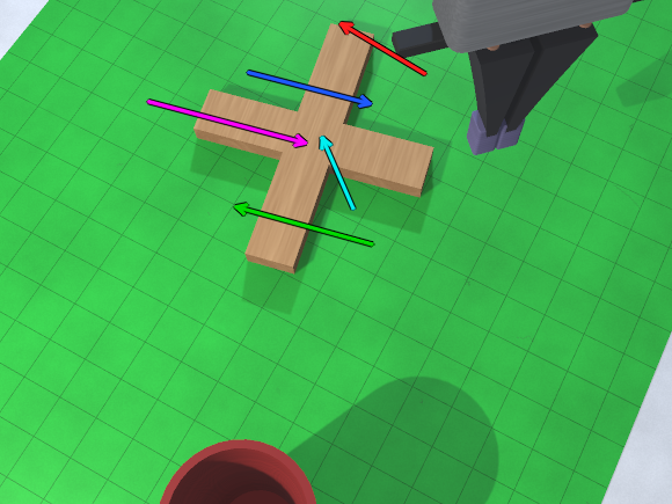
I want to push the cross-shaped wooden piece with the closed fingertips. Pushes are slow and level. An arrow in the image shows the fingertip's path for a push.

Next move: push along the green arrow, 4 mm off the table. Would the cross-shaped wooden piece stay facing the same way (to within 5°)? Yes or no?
No
